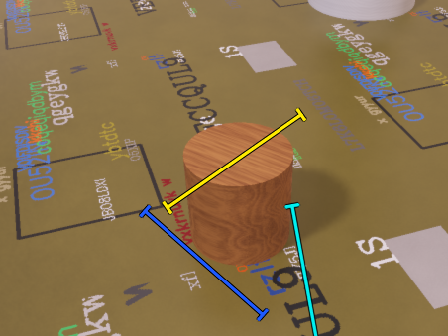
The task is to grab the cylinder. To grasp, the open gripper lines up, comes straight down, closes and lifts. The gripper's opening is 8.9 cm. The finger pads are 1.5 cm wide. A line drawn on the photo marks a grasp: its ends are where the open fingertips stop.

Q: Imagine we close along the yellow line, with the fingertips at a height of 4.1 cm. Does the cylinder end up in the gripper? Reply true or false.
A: true
